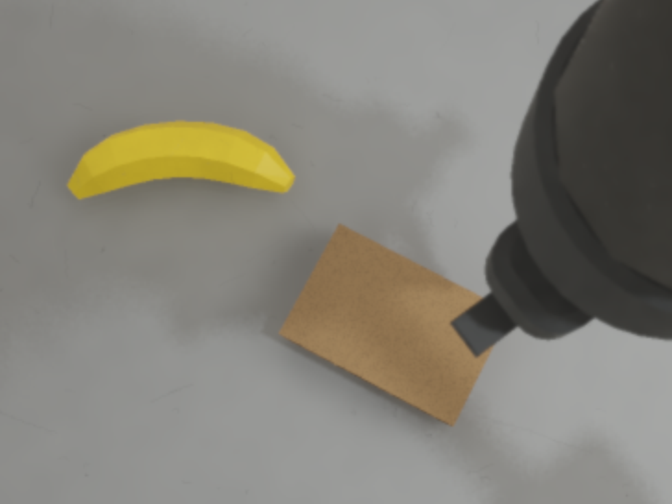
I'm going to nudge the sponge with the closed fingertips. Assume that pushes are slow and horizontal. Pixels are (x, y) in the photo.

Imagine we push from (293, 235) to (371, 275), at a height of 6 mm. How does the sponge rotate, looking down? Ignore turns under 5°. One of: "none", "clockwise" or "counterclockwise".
clockwise
